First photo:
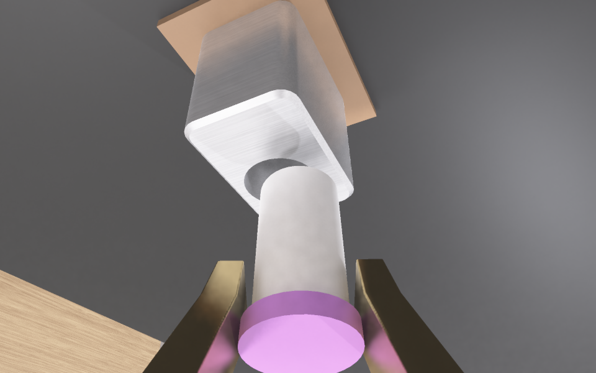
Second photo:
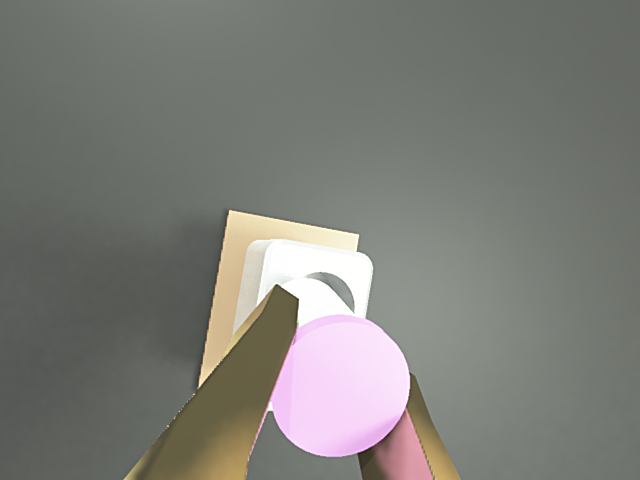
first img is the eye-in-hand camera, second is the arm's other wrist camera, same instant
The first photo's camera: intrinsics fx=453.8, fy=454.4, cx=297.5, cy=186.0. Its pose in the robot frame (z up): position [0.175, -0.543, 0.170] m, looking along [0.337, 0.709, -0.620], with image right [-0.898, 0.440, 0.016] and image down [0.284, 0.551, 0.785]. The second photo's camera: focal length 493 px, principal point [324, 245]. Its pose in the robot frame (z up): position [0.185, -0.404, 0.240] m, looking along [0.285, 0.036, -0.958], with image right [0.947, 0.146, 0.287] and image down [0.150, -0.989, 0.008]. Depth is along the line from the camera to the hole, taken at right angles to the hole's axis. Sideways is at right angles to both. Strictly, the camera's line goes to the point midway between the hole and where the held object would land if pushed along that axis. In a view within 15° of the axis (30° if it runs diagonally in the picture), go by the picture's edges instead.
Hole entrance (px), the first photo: [280, 182]
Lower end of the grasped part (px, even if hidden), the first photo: [299, 193]
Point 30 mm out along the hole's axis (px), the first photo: [279, 249]
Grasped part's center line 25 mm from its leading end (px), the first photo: [299, 246]
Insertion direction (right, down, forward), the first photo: [-0.02, -0.78, 0.62]
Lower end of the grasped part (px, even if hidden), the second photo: [302, 316]
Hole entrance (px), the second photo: [320, 308]
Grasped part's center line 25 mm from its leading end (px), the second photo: [315, 340]
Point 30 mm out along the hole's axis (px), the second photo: [345, 320]
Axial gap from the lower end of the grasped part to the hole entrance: 10.3 mm
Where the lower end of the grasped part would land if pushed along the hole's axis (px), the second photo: [296, 312]
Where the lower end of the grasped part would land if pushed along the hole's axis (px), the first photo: [298, 172]
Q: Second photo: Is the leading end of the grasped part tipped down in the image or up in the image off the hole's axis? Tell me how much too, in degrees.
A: 10 deg up
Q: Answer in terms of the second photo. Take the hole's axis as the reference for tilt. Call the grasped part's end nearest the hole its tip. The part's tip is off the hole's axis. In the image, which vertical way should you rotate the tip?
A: Down
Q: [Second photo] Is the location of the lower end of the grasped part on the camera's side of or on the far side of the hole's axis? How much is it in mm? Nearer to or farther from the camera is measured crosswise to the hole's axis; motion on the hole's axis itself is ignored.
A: 7.7 mm to the camera's side
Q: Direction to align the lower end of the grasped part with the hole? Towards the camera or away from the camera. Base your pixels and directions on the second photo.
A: Away
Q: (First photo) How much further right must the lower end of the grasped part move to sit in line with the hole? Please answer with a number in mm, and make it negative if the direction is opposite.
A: -7.0
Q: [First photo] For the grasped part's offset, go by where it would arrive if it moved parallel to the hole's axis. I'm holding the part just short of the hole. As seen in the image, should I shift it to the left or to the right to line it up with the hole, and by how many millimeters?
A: To the left, 7.0 mm
